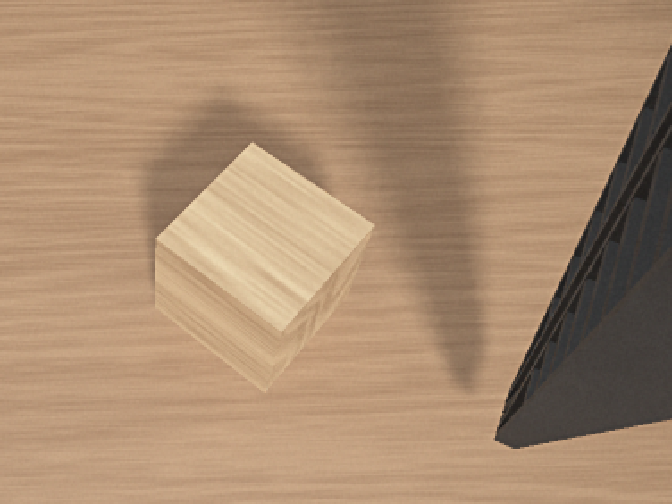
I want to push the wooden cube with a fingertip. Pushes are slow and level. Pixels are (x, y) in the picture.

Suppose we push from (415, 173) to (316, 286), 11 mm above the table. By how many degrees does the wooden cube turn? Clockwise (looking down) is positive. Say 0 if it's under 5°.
34
